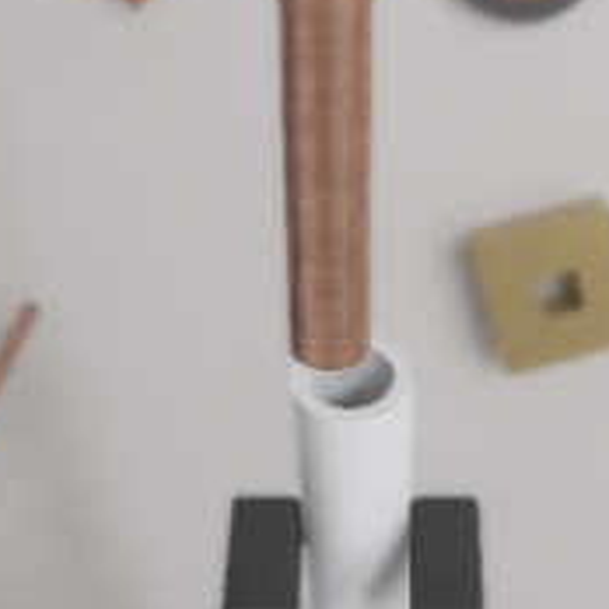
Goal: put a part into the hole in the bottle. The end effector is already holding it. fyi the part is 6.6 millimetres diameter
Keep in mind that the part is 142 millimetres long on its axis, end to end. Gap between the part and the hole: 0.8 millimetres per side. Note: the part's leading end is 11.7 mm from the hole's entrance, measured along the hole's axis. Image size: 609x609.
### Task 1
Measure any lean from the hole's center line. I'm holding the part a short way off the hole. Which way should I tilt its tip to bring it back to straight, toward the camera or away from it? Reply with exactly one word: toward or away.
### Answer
away
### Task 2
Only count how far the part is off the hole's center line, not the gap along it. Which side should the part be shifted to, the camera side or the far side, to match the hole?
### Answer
The far side, 7.5 mm.
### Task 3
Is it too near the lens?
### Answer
Yes
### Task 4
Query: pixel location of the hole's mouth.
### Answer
(350, 375)
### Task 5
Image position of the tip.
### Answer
(329, 345)
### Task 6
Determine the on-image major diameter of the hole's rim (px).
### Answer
89 px
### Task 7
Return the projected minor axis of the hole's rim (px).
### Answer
65 px
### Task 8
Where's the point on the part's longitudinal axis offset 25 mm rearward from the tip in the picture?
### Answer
(325, 63)
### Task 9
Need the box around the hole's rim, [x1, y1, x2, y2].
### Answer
[305, 344, 394, 408]
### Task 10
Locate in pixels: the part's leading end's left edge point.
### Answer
(288, 346)
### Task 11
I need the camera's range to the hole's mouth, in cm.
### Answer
11.8 cm
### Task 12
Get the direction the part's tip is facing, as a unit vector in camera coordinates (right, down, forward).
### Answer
[-0.02, 0.82, 0.57]
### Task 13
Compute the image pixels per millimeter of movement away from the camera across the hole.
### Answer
8.1
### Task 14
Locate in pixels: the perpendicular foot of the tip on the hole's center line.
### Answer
(346, 280)
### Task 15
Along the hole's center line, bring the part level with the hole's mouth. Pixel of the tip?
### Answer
(334, 439)
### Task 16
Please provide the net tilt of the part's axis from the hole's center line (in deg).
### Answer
7°
